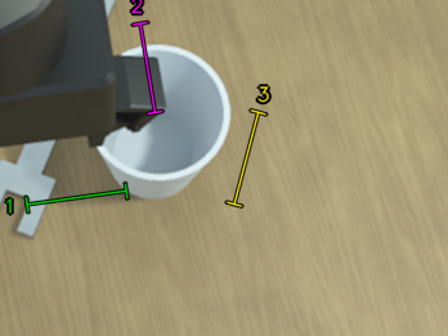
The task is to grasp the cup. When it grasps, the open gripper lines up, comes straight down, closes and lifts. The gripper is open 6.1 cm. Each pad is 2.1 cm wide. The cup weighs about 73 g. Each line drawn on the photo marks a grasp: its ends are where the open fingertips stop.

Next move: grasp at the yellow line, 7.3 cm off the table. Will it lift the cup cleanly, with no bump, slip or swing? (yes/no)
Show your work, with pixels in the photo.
Open fingertips: (234, 204) and (258, 112)
Way in: clear.
Between the pads: nothing. They close 0.5 cm to the side of it.
Answer: no
